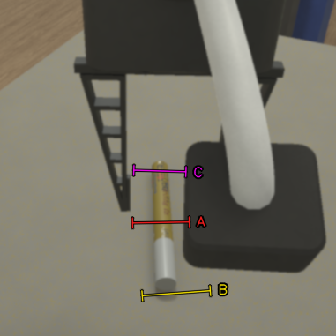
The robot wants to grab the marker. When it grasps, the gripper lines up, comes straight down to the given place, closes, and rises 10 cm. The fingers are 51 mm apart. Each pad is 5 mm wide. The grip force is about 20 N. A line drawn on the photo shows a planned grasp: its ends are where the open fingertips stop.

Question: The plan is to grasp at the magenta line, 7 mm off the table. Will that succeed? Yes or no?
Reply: Yes
